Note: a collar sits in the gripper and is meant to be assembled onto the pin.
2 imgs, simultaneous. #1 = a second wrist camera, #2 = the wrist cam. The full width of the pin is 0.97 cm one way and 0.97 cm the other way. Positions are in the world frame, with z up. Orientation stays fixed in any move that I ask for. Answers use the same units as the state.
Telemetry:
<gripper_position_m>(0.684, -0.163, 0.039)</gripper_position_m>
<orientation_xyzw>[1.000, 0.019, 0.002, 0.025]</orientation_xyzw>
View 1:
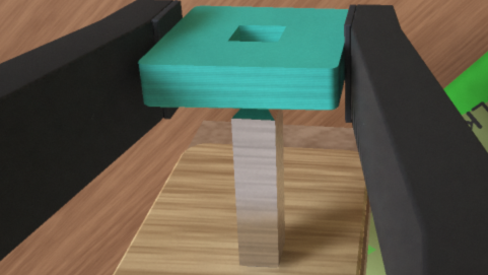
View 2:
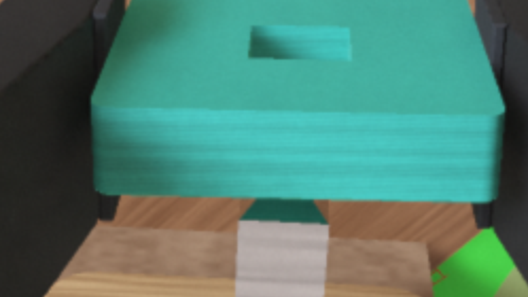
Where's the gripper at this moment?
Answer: (0.684, -0.163, 0.039)
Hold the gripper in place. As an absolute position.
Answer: (0.684, -0.163, 0.039)
